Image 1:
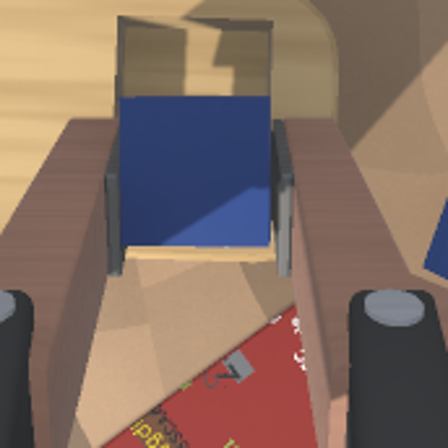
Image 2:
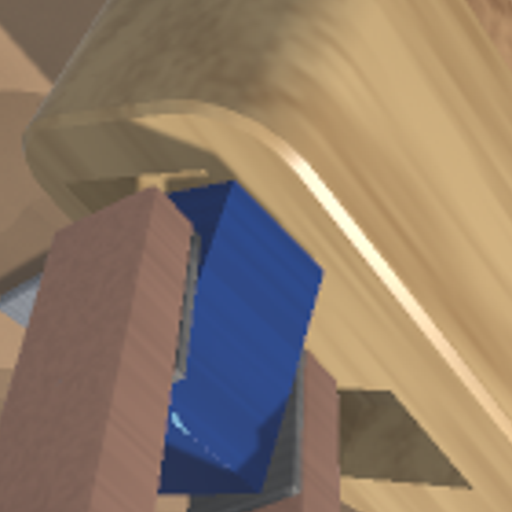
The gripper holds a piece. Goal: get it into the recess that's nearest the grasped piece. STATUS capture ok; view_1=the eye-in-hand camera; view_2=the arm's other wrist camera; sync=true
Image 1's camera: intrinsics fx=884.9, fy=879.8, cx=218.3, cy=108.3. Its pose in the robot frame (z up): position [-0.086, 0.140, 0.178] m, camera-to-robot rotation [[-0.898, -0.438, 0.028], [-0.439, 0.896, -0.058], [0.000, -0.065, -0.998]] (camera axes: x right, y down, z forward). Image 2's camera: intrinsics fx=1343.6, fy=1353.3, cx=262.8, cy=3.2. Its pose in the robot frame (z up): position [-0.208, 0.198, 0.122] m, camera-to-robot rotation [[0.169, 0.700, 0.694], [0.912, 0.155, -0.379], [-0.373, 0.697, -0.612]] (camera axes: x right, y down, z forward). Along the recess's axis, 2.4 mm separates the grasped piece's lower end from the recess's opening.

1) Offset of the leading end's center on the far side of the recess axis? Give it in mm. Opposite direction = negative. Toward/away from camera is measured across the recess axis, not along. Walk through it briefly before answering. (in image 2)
Leading end at (220, 236), recess at (186, 239)
Gap along the axis ≈ 2.4 mm
Pushed straight in, it lands at (228, 219)
Its miss has a component of 36.7 px nearer to the camera
Scale that way ≈ 4.08 px/mm
Offset = 36.7 / 4.08 = 9.0 mm
Answer: -9.0
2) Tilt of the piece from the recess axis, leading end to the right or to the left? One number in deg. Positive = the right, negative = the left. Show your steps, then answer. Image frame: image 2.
Leading end at (220, 236)
10 mm back along its center line: (193, 313)
If it were straight, that would be at (184, 310)
The difference has a component of 9.3 px to the right
At about 9.13 px/mm, that's 9.3 / 9.13 = 1.0 mm
Its back end leans asin(1.0 / 10) = 6° that way, so its leading end points to the left
Answer: -6
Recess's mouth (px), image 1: (192, 94)
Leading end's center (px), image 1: (210, 155)
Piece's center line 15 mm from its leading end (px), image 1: (202, 163)
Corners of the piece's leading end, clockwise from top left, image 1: (150, 96), (271, 95), (271, 215), (151, 215)
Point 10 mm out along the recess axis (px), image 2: (151, 308)
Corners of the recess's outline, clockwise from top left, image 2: (63, 182), (204, 170), (311, 296), (170, 298)
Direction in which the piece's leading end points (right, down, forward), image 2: [0.27, -0.72, 0.63]
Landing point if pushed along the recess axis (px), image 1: (211, 155)
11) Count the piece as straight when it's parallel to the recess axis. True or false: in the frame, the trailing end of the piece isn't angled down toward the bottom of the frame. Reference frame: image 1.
False
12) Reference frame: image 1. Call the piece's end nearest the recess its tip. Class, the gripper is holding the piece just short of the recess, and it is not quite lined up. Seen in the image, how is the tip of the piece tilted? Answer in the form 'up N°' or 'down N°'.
up 5°
